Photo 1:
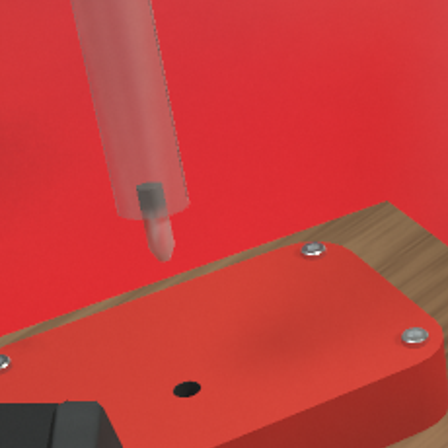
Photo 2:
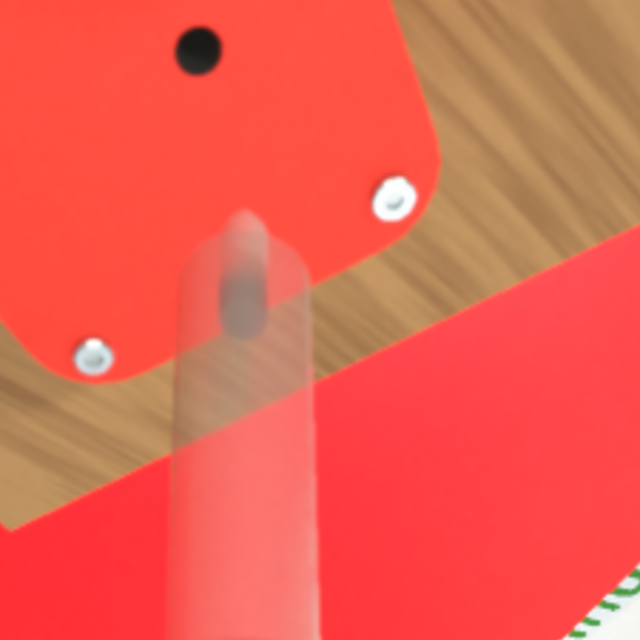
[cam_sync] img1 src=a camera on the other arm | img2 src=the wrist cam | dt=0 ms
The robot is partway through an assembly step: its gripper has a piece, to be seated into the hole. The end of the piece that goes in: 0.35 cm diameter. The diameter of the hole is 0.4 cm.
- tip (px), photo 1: (164, 259)
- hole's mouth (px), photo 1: (187, 389)
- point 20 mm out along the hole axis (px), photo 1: (157, 270)
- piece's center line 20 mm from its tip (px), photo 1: (134, 112)
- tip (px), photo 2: (243, 219)
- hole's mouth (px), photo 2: (198, 51)
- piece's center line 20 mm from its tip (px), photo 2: (243, 423)
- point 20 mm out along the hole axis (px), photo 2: (239, 219)
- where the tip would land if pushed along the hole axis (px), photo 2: (198, 35)
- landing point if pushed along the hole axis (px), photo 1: (195, 388)
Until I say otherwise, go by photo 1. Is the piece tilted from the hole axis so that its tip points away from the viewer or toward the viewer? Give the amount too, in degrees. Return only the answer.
10° toward
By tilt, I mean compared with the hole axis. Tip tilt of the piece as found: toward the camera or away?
As found, the tip is tilted 10° toward the camera.
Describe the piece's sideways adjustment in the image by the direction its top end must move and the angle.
Left, 2°
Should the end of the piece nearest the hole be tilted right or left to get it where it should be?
right
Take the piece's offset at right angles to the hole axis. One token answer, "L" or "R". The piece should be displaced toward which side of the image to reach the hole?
L
